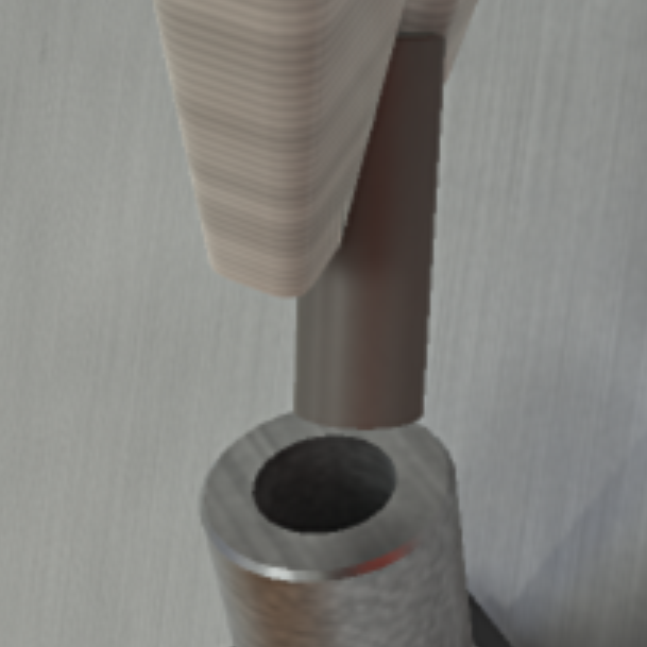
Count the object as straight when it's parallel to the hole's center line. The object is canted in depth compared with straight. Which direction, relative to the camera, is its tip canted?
Toward the camera
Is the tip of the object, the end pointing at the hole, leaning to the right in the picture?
No
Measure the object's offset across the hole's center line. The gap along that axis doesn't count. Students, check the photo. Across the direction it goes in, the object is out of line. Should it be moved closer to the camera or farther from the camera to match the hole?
Farther
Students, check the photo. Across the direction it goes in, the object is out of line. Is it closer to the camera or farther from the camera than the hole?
Closer
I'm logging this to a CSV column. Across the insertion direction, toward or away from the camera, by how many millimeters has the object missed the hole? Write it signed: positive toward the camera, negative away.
2
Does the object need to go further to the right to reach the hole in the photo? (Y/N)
N
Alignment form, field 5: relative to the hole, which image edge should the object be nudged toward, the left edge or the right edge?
Left edge
